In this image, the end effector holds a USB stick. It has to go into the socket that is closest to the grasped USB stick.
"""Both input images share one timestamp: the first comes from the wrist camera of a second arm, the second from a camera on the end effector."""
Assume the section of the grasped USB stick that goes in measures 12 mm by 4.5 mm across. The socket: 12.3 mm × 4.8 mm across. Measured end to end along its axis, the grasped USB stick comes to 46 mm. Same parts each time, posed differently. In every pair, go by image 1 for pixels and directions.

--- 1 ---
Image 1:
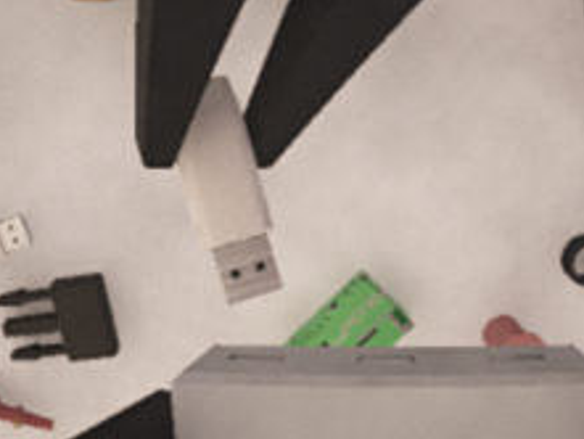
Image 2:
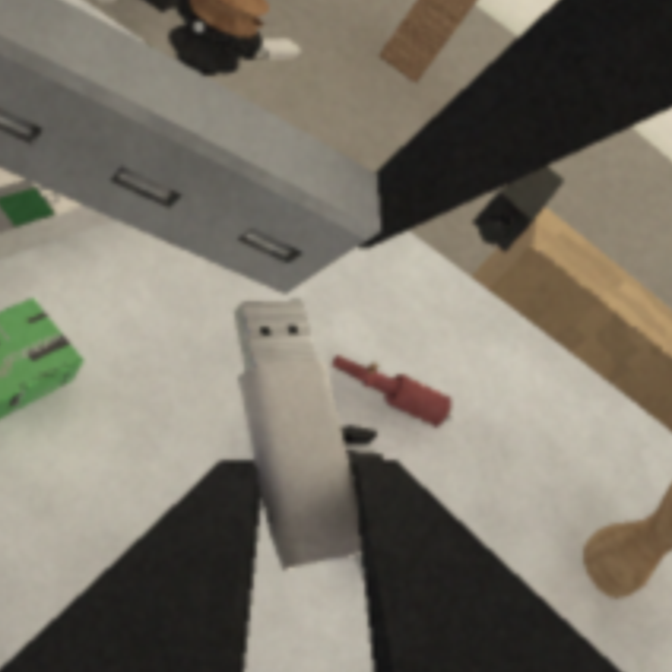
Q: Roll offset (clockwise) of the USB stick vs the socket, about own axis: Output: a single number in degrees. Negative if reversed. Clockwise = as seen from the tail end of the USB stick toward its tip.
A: -16
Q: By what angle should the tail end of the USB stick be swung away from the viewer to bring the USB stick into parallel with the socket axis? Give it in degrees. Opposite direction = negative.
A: -4
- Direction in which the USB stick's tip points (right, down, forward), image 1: [0.28, 0.96, 0.07]

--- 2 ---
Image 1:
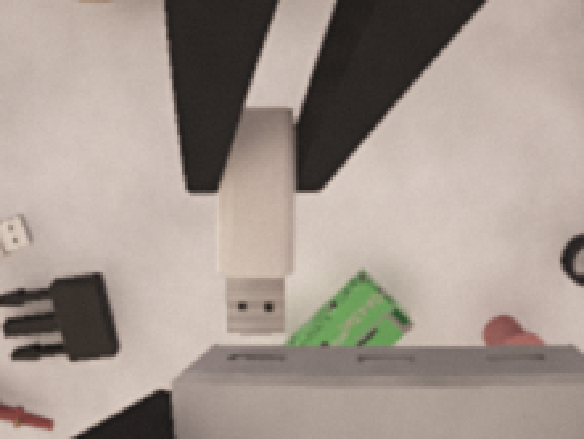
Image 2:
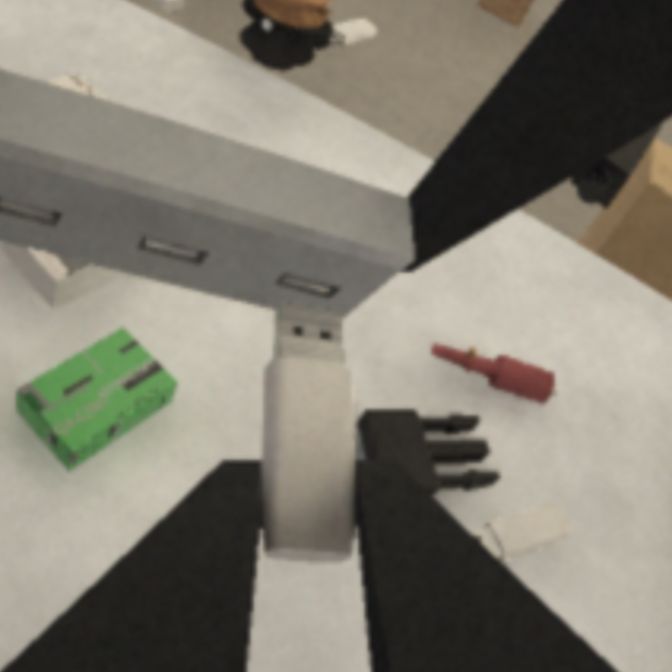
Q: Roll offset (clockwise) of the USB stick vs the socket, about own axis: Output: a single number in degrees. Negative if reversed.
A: -10
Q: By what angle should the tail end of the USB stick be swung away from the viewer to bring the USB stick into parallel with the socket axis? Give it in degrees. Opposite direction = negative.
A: +3
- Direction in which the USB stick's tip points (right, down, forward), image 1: [-0.03, 0.99, 0.12]

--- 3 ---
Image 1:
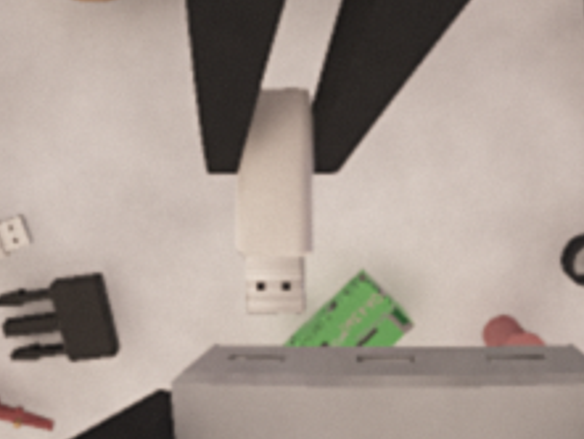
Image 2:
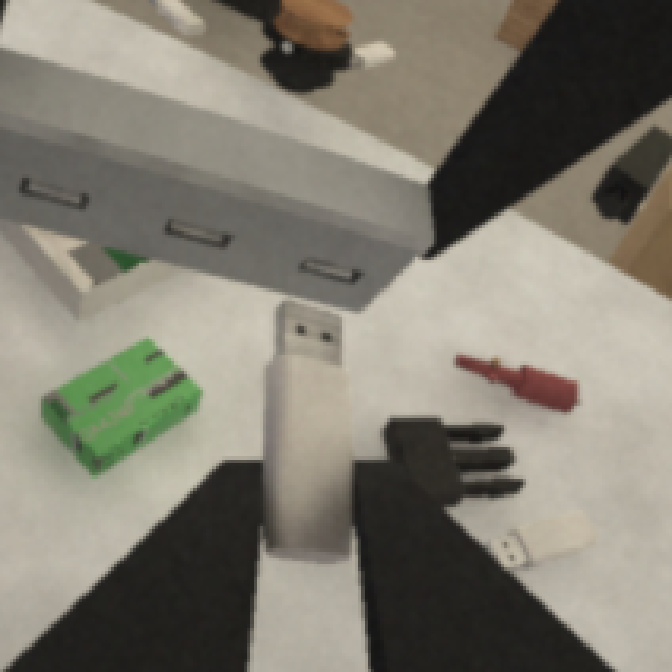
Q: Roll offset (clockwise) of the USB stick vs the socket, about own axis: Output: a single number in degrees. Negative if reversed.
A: +3
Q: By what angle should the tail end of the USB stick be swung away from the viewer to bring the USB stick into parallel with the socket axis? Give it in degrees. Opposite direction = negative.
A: 0
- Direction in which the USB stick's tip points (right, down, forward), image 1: [0.00, 1.00, 0.08]

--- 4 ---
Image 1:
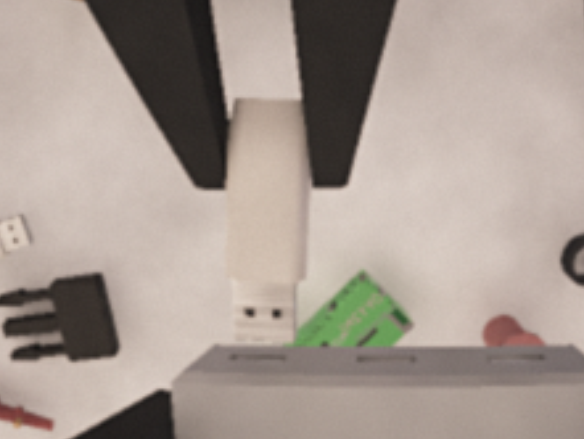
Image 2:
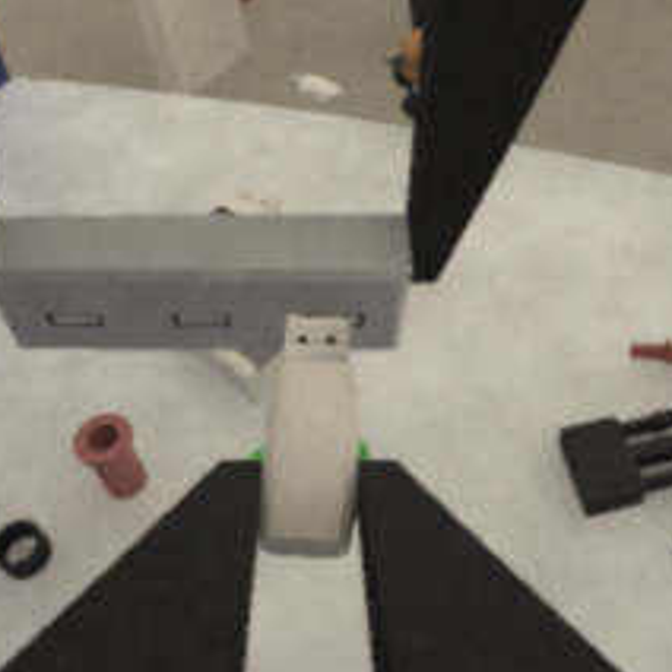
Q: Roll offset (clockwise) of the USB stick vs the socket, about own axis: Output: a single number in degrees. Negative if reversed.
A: 0
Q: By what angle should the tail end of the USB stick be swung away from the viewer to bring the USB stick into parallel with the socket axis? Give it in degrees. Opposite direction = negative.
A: +5
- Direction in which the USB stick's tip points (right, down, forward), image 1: [-0.05, 0.98, 0.16]
